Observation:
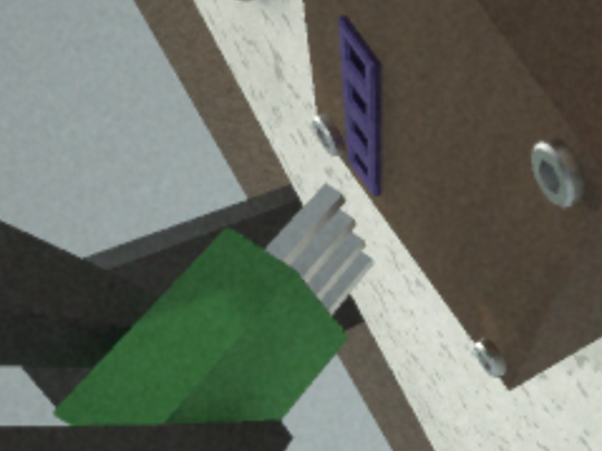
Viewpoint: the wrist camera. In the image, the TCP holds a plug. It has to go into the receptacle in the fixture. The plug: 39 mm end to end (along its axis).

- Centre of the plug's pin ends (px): [353, 227]
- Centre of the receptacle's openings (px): [357, 118]
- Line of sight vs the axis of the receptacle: 73°
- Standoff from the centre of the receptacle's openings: 9.7 mm
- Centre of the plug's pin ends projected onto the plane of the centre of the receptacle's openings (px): [414, 202]
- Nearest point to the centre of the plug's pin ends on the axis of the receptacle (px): [292, 140]
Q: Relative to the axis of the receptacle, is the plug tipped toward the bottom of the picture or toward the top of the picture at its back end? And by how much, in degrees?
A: Down, 25°
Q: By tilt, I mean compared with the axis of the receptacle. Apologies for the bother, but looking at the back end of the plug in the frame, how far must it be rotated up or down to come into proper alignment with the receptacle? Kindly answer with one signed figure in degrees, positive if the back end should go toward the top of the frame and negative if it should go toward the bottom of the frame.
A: +25°
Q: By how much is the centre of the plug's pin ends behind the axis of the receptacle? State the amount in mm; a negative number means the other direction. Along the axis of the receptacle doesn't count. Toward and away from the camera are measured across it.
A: -6.3
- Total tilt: 25°
